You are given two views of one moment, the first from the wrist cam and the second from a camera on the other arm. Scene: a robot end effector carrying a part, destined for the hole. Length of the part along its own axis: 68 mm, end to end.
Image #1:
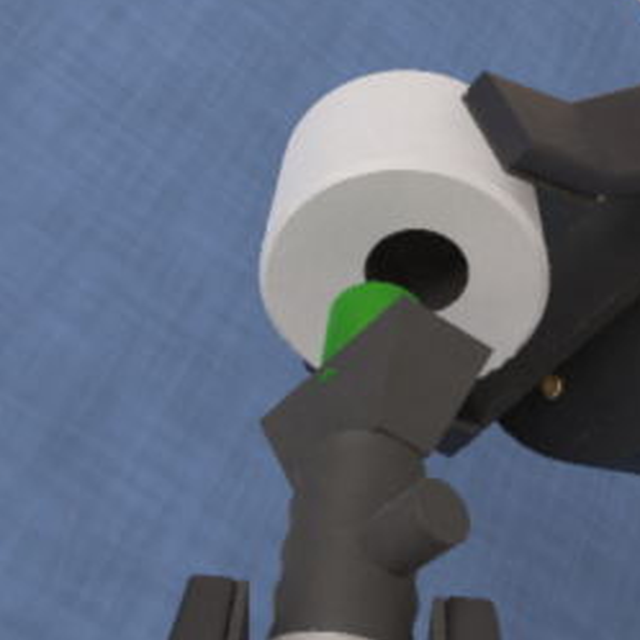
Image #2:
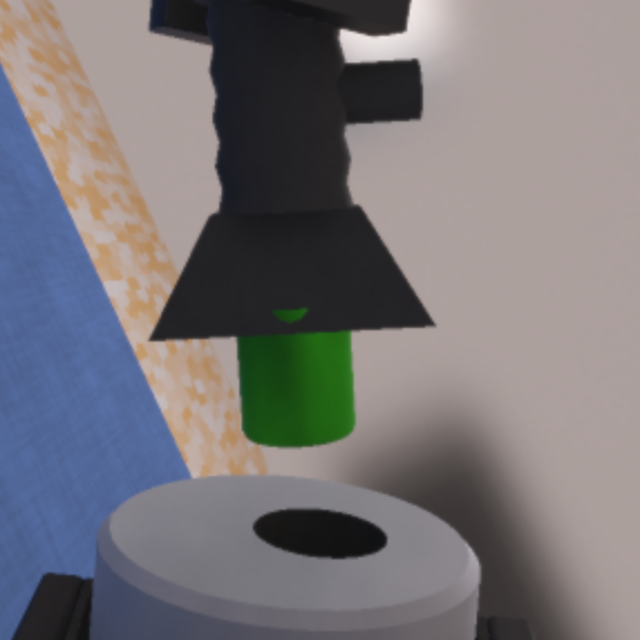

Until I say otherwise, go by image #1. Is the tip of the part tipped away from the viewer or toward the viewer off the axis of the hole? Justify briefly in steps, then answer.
If it were straight, the part would be seen about 37° from end-on
It's seen about 45° from end-on
Its rear end leans 45 - 37 = 8° away from the viewer, so its tip points toward the viewer
Answer: toward
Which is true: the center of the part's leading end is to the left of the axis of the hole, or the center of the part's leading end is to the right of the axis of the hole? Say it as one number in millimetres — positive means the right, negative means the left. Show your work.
Tip at (378, 315), hole at (416, 273)
Gap along the axis ≈ 11.7 mm
Pushed straight in, it lands at (380, 273)
Its miss has a component of 35.6 px to the left
Scale that way ≈ 6.02 px/mm
Offset = 35.6 / 6.02 = 5.9 mm
Answer: -5.9
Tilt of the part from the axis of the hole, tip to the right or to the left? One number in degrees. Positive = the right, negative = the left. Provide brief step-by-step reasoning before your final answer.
Tip at (378, 315)
50 mm back along its center line: (344, 614)
If it were straight, that would be at (362, 579)
The difference has a component of 18.4 px to the left
At about 8.53 px/mm, that's 18.4 / 8.53 = 2.2 mm
Its rear end leans asin(2.2 / 50) = 3° that way, so its tip points to the right
Answer: 3
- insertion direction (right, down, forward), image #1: [0.08, -0.50, 0.86]
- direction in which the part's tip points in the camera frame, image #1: [0.12, -0.62, 0.78]
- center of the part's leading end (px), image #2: (299, 430)
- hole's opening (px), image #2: (320, 531)
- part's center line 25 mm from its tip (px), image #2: (288, 245)
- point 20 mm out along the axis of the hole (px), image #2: (332, 378)
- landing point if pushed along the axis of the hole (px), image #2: (292, 516)
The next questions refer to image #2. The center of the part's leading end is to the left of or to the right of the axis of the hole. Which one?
left
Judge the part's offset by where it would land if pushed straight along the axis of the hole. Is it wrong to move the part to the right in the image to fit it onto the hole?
No
